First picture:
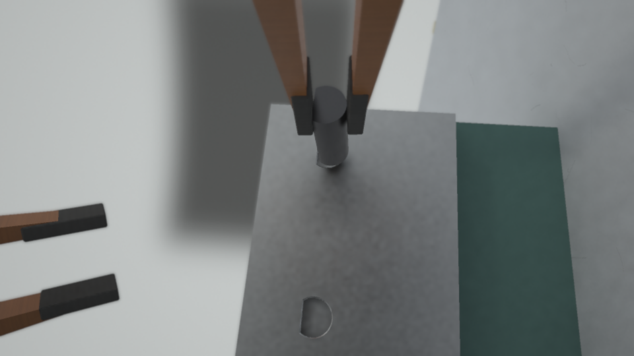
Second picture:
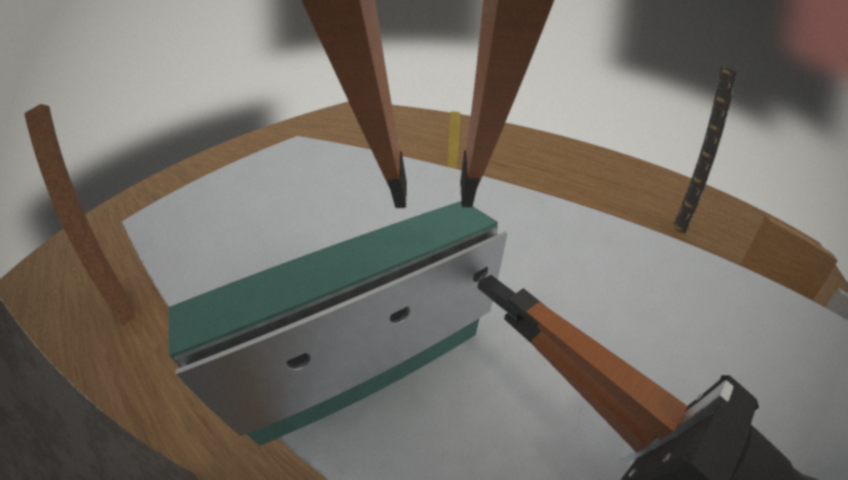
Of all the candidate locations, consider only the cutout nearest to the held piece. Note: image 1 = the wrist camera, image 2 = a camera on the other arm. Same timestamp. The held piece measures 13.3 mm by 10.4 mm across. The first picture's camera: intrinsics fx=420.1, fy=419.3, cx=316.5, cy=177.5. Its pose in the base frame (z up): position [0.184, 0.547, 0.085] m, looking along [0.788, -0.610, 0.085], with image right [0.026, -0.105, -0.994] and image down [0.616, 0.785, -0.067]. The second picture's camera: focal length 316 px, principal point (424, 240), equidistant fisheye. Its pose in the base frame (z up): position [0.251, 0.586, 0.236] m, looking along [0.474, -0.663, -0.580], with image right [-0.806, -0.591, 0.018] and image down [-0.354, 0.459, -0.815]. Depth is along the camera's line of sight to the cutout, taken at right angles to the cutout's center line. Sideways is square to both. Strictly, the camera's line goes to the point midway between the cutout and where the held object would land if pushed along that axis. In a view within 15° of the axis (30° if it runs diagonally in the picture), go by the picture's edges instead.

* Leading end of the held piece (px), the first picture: (331, 149)
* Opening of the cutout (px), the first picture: (327, 151)
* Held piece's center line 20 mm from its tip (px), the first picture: (328, 126)
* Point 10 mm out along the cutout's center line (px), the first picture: (326, 141)
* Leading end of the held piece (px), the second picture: (484, 281)
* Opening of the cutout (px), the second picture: (480, 274)
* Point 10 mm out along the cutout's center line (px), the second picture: (491, 282)
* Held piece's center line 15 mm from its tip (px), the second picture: (500, 293)
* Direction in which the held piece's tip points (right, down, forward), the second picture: [-0.58, -0.46, 0.68]
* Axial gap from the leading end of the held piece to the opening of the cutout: 5.5 mm
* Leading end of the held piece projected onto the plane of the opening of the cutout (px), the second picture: (478, 277)
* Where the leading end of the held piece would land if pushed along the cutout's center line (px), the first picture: (331, 155)
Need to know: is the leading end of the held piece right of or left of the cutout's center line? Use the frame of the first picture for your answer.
Right
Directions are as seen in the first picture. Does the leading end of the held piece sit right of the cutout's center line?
Yes
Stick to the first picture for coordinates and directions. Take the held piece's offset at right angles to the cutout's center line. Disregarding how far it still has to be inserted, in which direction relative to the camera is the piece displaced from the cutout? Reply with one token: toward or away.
toward
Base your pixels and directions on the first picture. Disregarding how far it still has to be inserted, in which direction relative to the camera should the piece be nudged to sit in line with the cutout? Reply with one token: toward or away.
away
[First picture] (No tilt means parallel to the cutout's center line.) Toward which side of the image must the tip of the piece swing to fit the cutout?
Left
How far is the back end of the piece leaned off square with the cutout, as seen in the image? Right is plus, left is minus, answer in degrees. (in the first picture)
-1.6°
